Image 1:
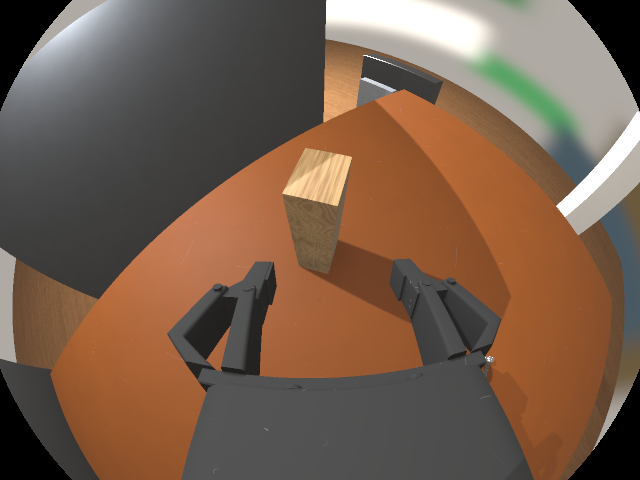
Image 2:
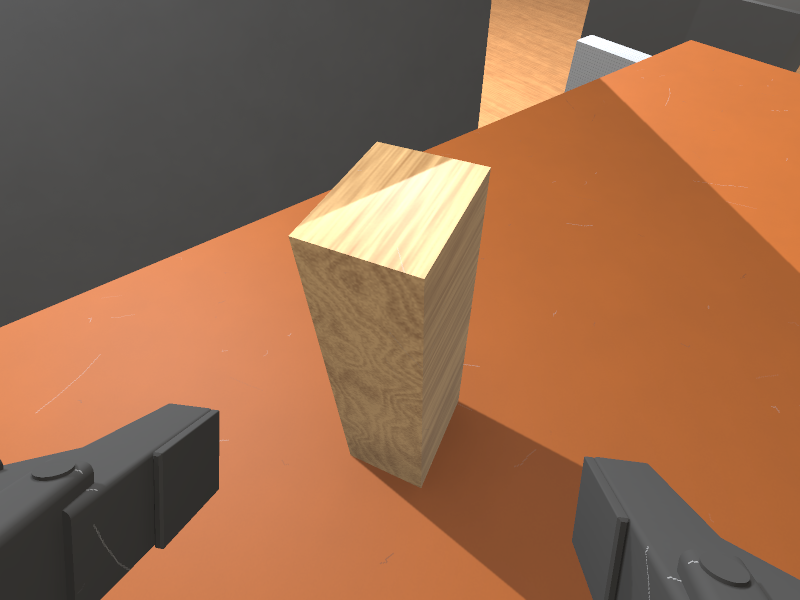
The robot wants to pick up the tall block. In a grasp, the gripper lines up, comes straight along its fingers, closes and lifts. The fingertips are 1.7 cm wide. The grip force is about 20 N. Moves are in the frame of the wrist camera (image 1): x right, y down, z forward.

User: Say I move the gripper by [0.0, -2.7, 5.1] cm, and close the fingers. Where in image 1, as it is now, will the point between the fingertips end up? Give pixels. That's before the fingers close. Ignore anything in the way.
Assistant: [330, 230]

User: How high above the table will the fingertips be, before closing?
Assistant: 7.8 cm

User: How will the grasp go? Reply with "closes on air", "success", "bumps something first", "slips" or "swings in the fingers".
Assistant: success

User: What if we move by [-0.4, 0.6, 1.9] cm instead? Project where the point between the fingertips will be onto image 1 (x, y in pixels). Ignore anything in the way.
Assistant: [325, 278]

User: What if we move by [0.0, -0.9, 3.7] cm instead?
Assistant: [331, 254]
